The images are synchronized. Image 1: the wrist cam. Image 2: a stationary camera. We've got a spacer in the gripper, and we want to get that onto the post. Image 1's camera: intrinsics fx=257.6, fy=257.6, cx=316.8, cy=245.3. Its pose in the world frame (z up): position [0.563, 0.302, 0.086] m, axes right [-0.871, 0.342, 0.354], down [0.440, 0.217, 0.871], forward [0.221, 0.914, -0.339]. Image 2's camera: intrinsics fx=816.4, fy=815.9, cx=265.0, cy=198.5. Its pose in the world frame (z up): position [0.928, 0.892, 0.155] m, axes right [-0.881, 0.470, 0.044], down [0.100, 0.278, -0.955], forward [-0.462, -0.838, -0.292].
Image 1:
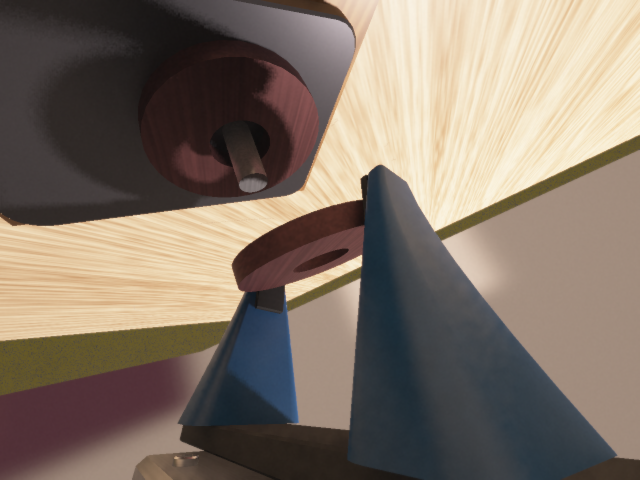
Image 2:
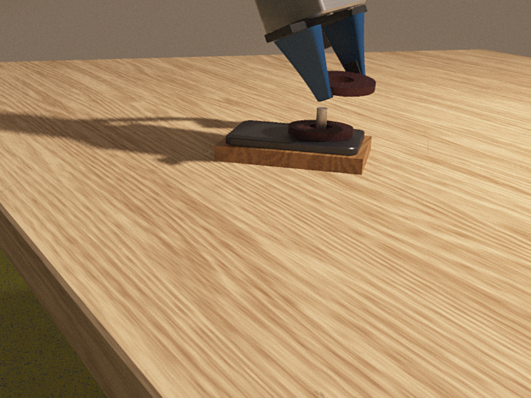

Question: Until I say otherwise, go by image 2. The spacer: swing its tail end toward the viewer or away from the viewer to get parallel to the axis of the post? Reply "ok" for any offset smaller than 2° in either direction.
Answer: Away
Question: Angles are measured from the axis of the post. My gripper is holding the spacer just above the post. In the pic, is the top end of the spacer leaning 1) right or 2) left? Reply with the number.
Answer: 1
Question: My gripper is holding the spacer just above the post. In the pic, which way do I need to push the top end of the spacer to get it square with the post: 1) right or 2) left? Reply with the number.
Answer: 2
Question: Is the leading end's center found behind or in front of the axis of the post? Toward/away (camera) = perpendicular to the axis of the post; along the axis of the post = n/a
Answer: In front
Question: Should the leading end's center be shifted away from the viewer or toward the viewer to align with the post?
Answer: Away
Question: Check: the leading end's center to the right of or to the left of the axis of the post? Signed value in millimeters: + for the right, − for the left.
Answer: 13.6
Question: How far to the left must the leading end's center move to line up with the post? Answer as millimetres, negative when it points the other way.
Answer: 13.6
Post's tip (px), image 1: (253, 183)
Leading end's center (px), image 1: (313, 242)
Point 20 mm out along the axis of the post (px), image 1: (274, 243)
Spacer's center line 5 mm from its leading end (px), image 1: (319, 256)
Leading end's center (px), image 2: (341, 87)
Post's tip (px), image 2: (322, 108)
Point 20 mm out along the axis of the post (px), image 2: (323, 82)
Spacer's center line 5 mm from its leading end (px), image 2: (342, 81)
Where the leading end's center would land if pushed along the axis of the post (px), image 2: (339, 111)
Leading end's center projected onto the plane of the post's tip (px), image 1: (294, 194)
